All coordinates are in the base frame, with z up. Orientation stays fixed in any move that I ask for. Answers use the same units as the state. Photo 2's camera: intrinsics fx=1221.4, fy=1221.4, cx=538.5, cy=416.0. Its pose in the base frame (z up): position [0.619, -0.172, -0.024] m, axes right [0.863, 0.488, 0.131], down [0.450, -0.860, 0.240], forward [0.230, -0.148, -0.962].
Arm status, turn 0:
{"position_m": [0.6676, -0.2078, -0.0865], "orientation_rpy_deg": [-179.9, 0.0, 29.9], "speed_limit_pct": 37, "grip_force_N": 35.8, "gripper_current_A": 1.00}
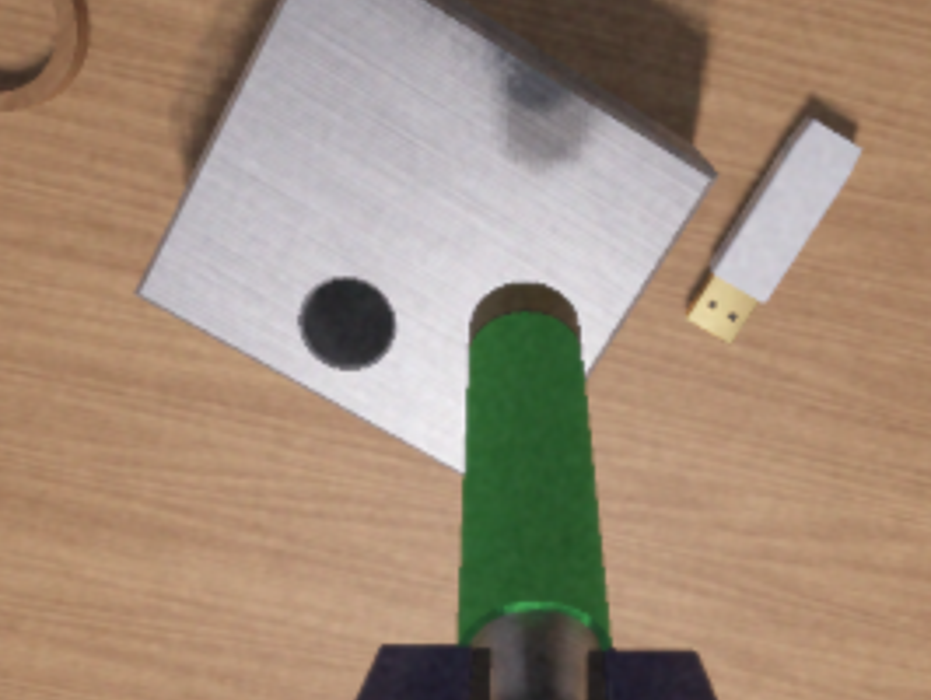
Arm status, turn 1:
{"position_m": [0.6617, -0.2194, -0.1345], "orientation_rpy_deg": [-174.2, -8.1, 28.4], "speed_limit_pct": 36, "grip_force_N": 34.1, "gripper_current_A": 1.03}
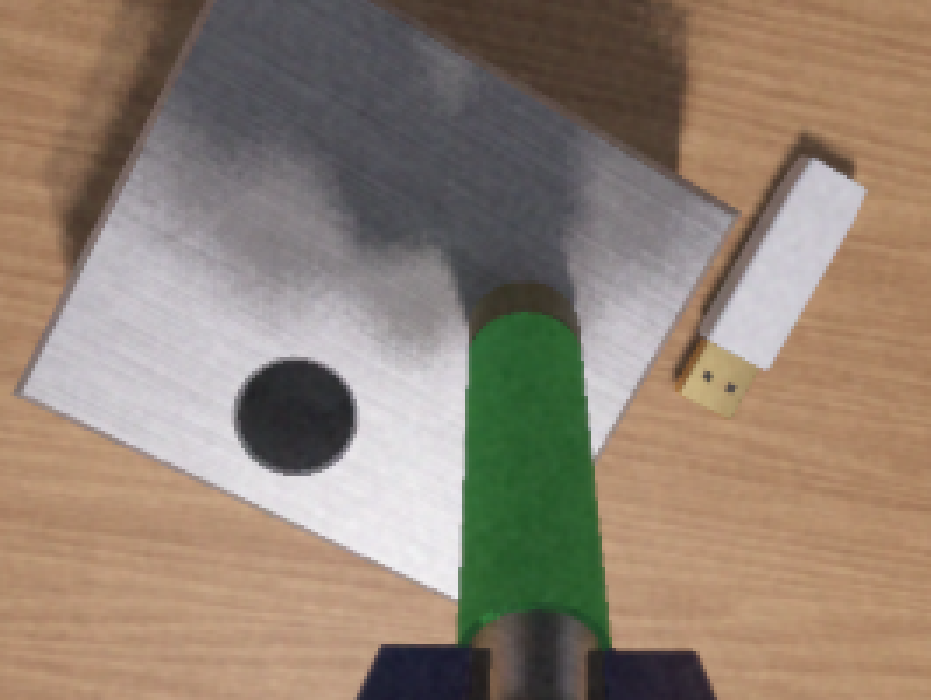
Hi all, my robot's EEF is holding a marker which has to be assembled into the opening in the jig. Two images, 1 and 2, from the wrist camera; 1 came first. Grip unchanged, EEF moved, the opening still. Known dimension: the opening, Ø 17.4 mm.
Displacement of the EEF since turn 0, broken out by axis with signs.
[-0.0059, -0.0116, -0.0480]

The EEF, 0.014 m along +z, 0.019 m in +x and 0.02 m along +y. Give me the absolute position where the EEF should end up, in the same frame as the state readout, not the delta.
[0.6807, -0.1994, -0.1205]
